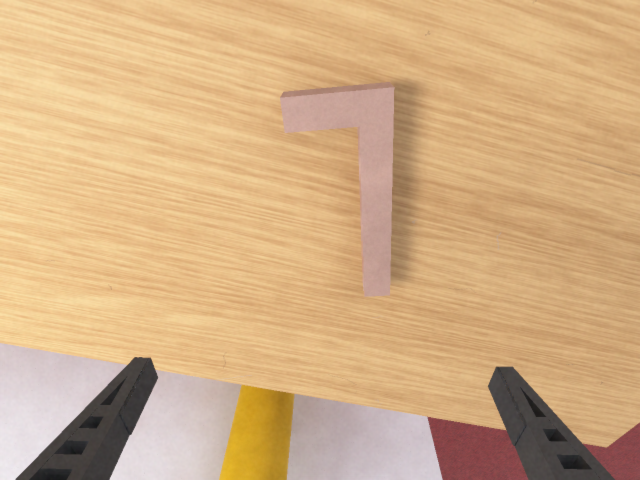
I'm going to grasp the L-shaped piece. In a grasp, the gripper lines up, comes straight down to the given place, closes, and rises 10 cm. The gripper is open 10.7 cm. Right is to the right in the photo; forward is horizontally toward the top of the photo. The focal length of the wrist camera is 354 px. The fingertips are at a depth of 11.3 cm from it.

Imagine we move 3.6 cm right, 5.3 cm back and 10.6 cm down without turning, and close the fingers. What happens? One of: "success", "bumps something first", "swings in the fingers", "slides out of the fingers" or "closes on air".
success

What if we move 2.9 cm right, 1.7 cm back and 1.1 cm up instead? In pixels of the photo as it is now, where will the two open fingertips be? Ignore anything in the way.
(243, 433) and (583, 443)

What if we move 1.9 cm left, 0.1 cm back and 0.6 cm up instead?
(88, 386) and (436, 395)

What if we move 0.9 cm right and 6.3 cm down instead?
(228, 255) and (457, 260)

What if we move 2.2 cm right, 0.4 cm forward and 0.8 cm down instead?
(226, 340) and (552, 348)

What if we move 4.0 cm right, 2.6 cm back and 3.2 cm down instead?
(292, 346) and (541, 352)

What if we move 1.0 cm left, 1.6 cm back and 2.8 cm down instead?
(168, 335) and (429, 341)

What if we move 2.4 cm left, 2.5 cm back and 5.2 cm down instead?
(162, 311) and (384, 316)

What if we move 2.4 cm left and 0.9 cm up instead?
(63, 392) and (422, 402)
